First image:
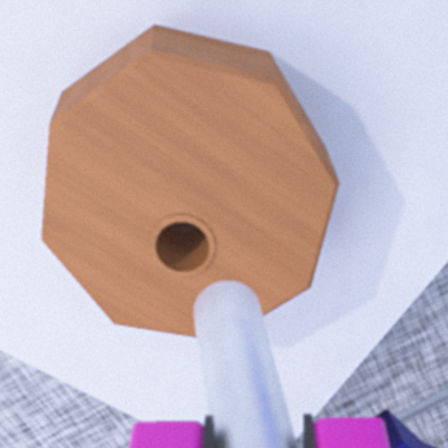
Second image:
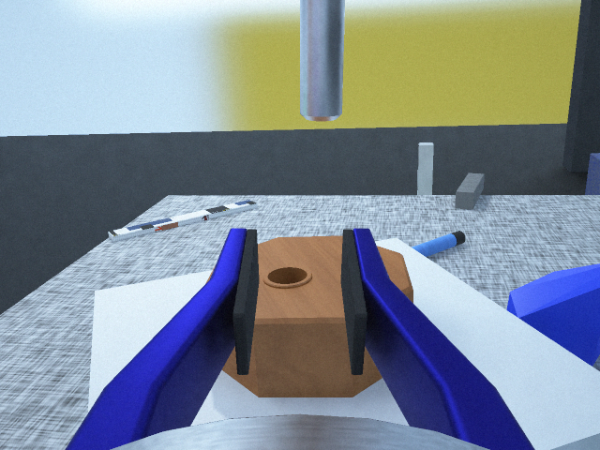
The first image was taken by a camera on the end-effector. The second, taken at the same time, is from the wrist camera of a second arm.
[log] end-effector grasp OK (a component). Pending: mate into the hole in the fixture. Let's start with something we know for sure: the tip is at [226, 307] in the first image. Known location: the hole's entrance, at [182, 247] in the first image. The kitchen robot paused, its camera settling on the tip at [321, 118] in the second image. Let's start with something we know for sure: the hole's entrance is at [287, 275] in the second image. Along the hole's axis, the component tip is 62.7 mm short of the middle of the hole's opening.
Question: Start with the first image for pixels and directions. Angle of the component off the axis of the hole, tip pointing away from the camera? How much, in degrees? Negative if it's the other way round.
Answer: 0
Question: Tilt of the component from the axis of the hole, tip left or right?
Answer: Left
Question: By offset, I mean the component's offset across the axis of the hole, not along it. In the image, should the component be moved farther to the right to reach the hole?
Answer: No
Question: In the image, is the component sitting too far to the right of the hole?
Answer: Yes
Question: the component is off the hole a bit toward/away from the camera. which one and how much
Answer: toward, 12.3 mm
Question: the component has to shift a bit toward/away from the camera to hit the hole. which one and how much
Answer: away, 12.3 mm
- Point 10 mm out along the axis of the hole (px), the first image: [182, 261]
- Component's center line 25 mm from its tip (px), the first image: [237, 361]
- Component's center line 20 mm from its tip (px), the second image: [321, 63]
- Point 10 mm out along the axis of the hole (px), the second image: [286, 252]
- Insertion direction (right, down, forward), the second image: [0.05, 0.94, 0.33]
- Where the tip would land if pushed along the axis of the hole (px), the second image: [326, 270]
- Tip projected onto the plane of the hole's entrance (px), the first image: [218, 207]
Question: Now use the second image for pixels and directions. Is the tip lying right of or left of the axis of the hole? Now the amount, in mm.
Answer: 16.3 mm right
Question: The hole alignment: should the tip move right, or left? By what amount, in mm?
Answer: 16.3 mm left
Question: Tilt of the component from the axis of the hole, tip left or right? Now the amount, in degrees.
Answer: 3° left
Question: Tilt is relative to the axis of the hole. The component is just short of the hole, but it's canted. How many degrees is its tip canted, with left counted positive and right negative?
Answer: +3°
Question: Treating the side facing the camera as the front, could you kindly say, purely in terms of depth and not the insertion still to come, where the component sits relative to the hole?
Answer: Behind it
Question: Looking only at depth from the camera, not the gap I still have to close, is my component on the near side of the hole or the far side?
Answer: It's on the far side.
